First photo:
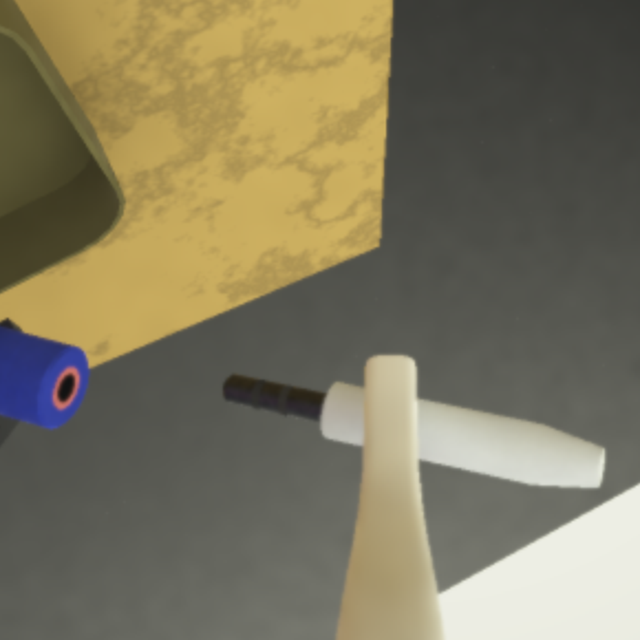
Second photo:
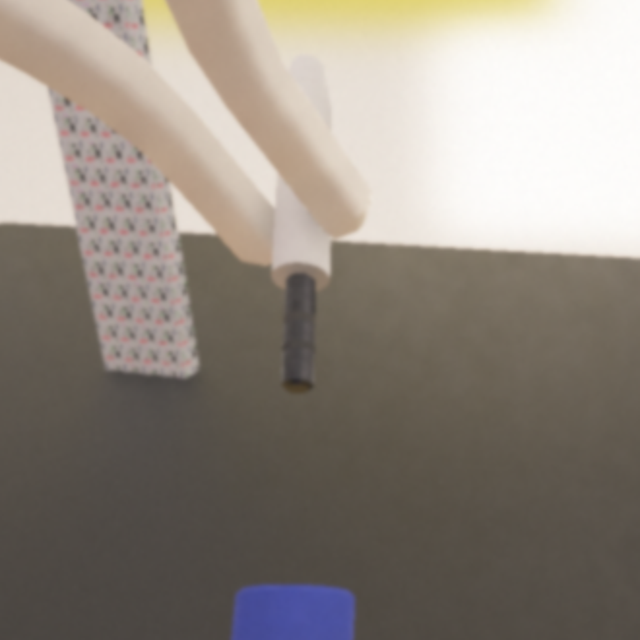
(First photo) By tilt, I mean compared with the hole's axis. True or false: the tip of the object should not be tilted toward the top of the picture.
False
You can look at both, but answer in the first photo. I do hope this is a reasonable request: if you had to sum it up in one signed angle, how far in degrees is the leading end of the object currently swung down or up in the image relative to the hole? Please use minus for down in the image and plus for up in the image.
-2.2°
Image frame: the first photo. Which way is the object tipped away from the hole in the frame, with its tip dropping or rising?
dropping
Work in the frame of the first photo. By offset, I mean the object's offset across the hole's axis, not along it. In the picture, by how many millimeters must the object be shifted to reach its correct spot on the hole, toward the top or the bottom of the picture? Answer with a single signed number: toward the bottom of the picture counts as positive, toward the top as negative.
+5.1 mm
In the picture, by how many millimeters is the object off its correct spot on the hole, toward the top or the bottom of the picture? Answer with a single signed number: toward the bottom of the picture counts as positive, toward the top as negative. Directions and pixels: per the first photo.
-5.1 mm
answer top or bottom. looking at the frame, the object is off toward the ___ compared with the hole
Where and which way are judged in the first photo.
top
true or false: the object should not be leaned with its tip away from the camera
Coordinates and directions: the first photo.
true
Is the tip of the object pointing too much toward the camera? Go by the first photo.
No
